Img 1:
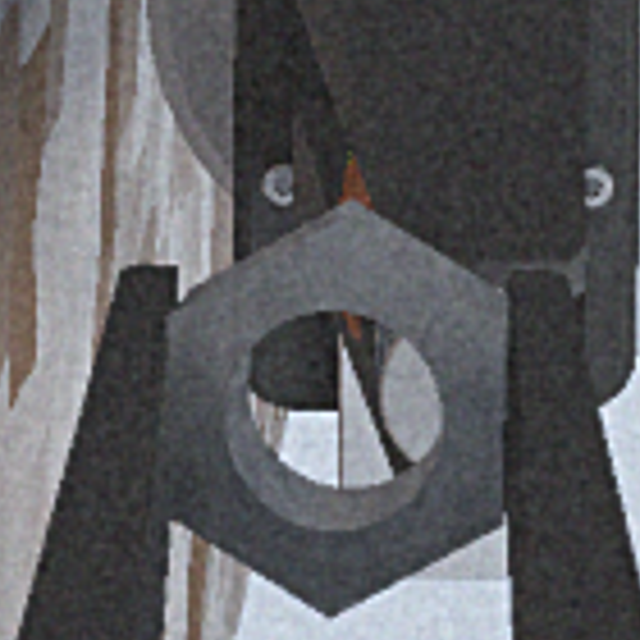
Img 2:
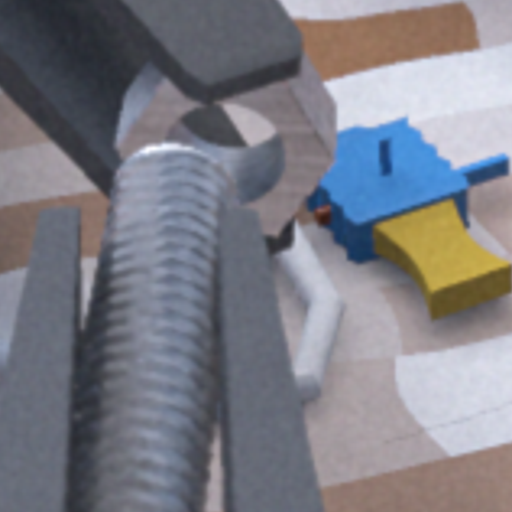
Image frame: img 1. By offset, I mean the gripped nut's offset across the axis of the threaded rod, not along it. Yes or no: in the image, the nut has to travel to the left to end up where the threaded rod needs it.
No
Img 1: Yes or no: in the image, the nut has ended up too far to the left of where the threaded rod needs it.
Yes
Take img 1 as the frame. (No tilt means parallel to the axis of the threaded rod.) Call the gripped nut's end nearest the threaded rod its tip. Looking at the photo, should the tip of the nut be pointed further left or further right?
It should be pointed further left.
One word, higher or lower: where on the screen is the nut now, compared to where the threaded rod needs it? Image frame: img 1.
higher
